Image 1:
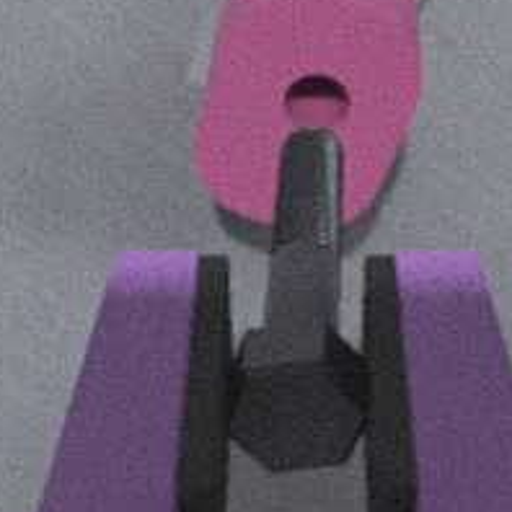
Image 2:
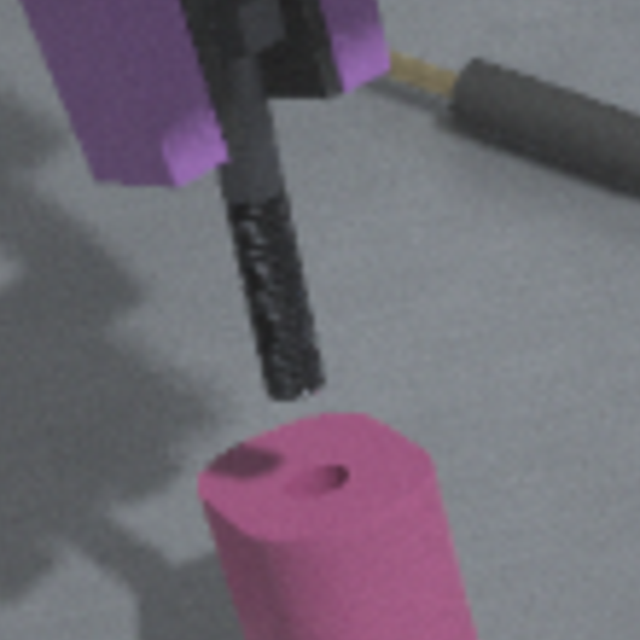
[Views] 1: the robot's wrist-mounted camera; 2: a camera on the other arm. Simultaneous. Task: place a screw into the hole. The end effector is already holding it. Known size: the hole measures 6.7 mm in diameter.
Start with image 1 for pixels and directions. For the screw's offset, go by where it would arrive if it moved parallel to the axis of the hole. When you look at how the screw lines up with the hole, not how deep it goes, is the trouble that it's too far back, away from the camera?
No

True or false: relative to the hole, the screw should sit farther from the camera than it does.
True

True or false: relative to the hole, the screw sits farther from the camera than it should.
False

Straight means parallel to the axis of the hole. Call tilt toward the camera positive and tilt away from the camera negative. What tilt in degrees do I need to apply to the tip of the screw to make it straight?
+5°
